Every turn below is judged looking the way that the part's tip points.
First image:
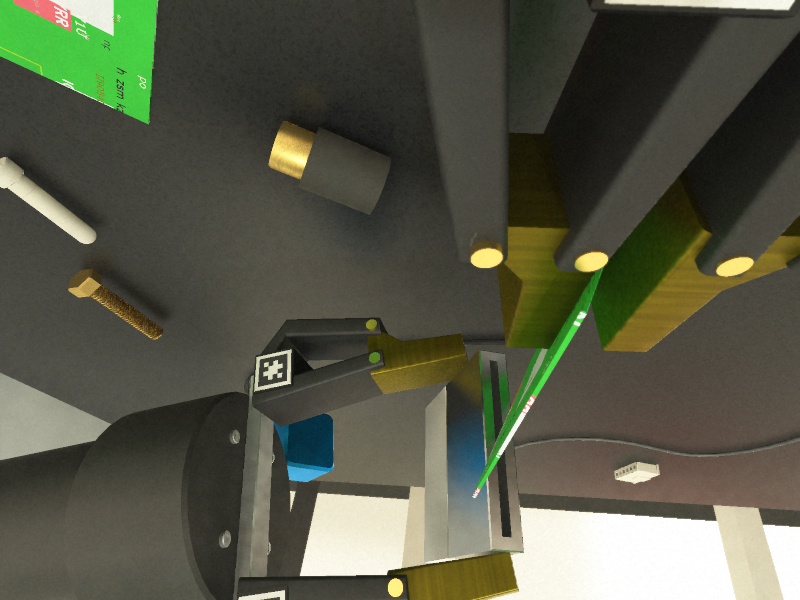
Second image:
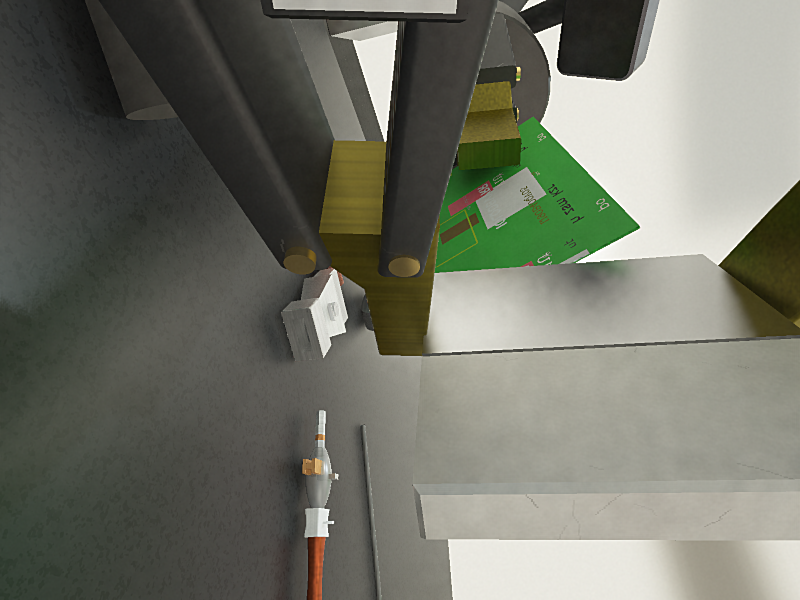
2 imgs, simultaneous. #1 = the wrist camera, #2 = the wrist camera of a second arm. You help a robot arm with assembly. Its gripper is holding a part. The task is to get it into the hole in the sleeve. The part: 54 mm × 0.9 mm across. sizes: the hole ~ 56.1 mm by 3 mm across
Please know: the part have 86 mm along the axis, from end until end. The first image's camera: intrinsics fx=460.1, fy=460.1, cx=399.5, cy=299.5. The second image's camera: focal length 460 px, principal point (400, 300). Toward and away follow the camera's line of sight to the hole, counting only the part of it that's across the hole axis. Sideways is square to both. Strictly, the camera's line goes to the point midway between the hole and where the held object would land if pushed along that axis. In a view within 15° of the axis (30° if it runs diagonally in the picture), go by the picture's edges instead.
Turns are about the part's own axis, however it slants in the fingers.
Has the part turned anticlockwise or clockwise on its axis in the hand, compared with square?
Clockwise
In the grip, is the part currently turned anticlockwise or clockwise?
Clockwise
